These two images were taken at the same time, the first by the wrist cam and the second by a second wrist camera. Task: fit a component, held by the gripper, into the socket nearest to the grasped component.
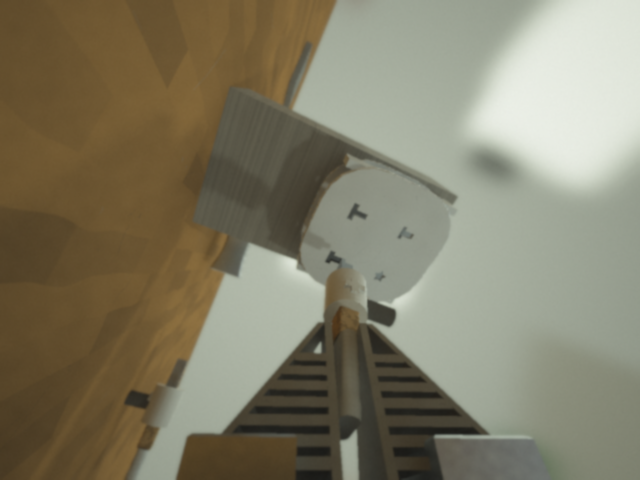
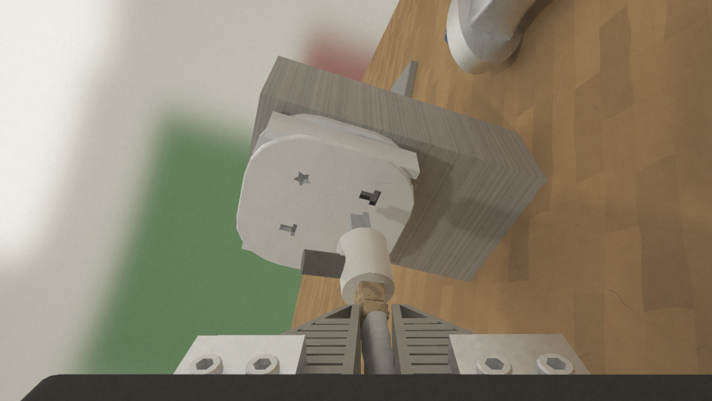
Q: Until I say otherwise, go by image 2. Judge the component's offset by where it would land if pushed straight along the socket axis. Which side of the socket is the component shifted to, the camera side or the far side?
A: The far side, 1.9 mm.

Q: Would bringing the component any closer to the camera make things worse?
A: No

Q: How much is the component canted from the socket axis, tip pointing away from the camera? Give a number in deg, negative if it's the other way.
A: 1

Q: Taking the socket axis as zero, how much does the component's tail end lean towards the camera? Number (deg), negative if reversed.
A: 1
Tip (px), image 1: [345, 265]
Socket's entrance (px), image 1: [334, 258]
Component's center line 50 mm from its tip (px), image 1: [344, 383]
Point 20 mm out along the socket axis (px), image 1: [337, 287]
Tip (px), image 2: [357, 217]
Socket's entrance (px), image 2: [369, 196]
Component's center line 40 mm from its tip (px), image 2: [374, 332]
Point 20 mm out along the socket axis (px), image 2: [370, 241]
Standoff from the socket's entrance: 7.7 mm
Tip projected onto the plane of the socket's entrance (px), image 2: [357, 201]
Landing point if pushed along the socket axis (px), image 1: [343, 255]

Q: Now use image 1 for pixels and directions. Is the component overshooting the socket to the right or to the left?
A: right
